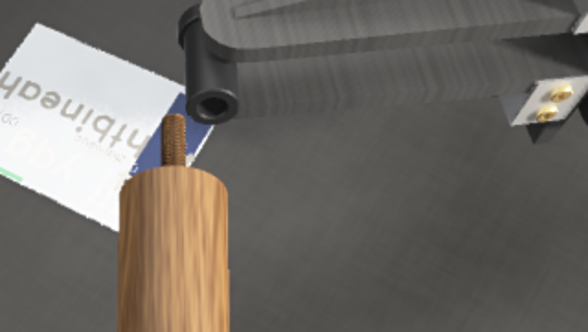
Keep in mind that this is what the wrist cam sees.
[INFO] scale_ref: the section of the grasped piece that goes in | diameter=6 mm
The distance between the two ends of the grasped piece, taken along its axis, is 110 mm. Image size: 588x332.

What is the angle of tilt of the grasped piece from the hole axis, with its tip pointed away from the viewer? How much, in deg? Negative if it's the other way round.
0

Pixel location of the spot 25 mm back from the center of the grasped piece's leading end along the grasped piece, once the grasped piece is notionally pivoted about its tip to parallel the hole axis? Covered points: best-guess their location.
[175, 211]

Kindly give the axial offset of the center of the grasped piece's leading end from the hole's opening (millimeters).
8

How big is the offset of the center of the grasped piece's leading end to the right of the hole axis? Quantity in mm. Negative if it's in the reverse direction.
-10

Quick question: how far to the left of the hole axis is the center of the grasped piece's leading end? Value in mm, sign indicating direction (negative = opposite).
10

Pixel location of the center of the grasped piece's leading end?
[173, 120]

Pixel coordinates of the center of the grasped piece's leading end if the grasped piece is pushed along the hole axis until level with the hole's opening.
[172, 94]

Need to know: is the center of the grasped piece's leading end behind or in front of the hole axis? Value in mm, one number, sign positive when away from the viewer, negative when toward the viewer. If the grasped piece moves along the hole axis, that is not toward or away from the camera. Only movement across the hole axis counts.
-6

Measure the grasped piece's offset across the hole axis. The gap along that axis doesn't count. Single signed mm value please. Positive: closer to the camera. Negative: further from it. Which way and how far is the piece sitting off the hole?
6

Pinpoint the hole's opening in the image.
[212, 108]

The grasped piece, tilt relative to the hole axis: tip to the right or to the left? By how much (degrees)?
1 degree right

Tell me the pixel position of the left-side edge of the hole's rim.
[198, 109]
